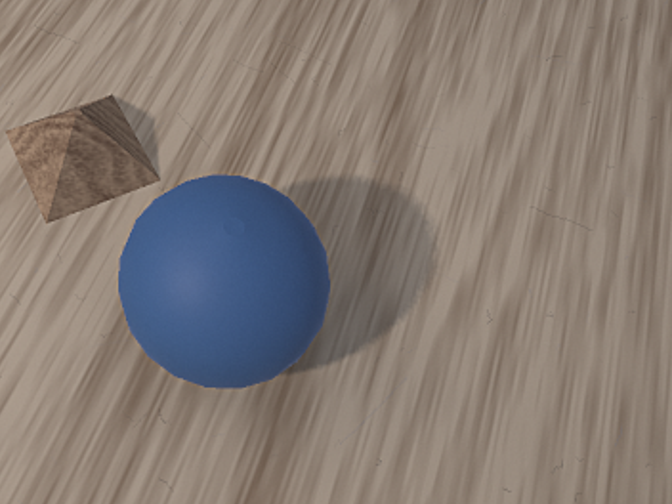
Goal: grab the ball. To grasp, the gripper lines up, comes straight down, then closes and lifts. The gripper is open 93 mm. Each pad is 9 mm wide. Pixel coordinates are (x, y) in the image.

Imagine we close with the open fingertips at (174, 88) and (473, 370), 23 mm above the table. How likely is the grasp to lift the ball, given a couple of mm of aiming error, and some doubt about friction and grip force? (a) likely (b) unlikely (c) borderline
b
